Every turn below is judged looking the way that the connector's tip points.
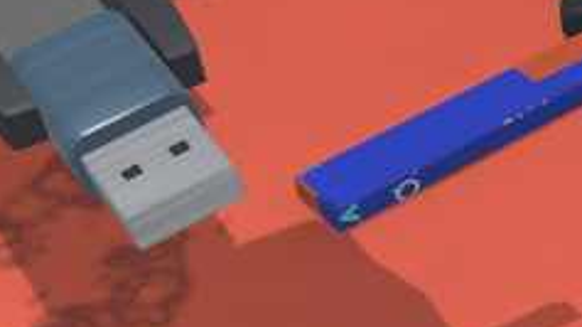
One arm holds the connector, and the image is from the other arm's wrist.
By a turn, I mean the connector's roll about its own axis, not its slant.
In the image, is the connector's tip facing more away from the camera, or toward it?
toward

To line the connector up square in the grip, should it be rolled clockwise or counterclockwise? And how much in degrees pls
counterclockwise, 6.7°

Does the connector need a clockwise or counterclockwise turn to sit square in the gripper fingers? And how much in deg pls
counterclockwise, 6.7°
